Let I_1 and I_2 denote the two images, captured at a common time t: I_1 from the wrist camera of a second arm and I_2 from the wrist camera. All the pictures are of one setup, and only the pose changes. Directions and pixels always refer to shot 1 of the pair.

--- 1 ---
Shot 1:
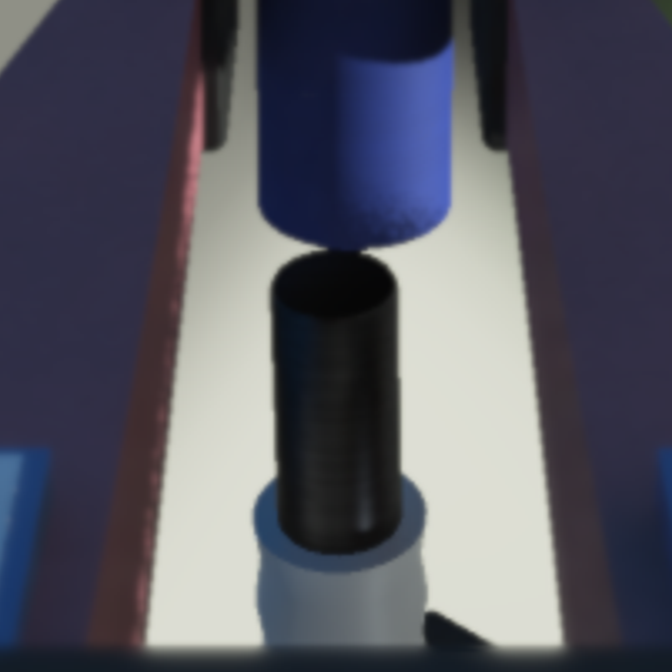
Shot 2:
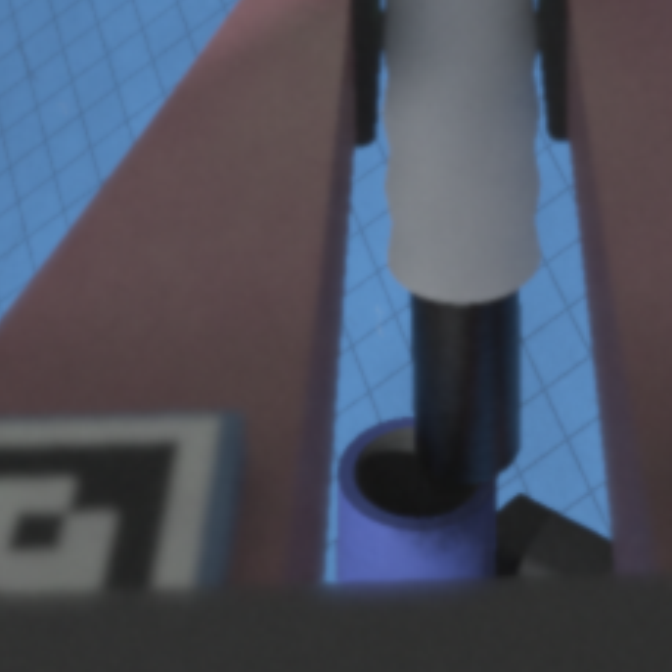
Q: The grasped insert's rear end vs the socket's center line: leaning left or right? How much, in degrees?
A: 1° right

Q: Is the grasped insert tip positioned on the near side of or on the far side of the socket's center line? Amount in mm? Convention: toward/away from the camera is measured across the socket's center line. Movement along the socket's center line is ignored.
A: 4.1 mm to the near side

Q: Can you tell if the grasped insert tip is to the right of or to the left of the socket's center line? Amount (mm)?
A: 1.4 mm left

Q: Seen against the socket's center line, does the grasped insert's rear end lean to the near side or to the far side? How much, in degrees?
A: 2° to the far side
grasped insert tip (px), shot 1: [333, 282]

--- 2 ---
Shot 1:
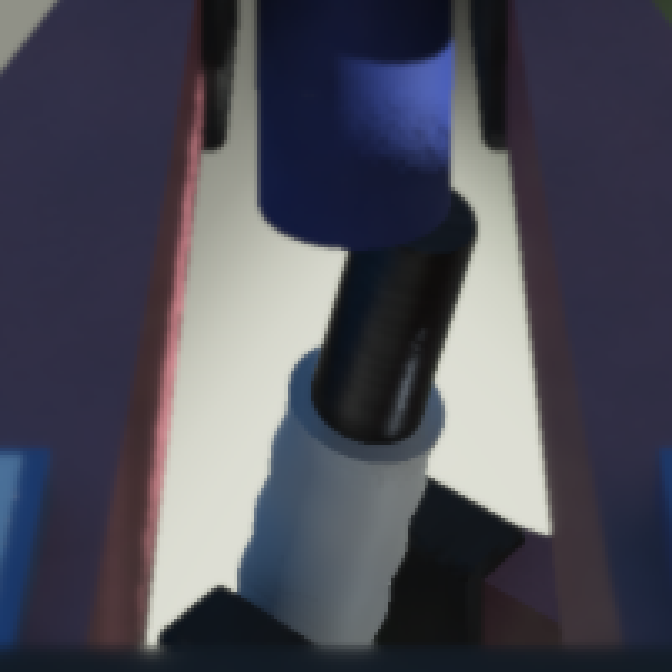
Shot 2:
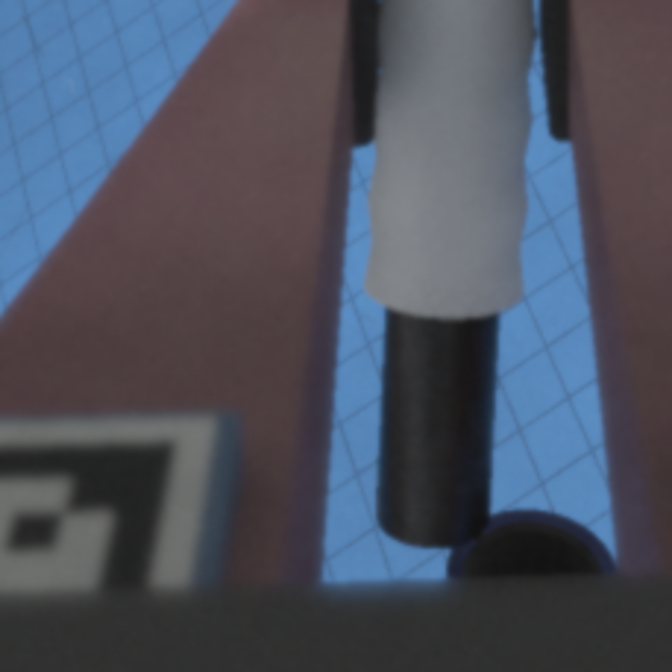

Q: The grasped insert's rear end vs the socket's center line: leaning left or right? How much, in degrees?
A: 13° left

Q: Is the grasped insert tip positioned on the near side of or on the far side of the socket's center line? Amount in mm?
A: 6.4 mm to the far side

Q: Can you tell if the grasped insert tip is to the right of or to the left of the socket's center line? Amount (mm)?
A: 4.7 mm right

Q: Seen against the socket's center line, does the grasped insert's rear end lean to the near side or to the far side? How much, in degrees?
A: 11° to the far side
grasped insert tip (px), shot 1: [421, 212]
